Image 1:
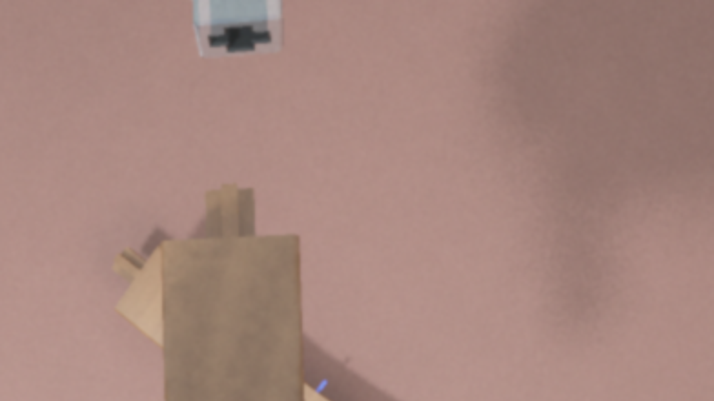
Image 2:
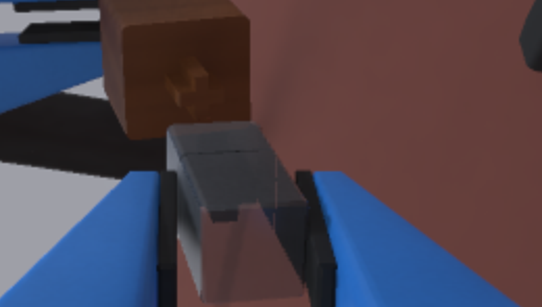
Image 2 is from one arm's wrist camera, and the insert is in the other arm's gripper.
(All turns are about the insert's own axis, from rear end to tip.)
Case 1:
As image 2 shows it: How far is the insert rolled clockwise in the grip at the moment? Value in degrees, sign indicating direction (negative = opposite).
4.0

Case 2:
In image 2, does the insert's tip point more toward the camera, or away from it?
Toward
